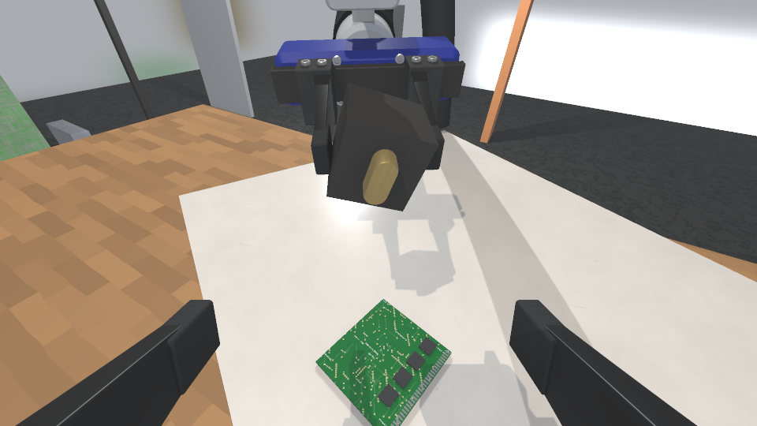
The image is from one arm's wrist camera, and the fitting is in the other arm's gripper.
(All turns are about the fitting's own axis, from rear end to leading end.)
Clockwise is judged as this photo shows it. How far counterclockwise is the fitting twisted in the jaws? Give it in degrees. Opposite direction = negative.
-18
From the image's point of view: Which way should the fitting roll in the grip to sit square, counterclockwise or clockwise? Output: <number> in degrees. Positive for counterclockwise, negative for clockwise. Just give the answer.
18
